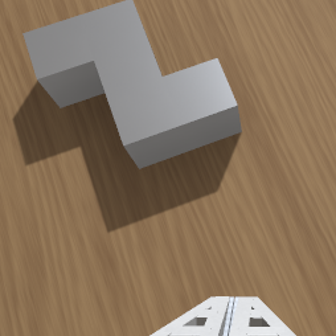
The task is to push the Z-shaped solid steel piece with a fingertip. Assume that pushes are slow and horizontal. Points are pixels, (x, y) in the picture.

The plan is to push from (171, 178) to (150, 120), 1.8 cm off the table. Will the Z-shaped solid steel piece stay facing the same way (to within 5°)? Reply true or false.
true
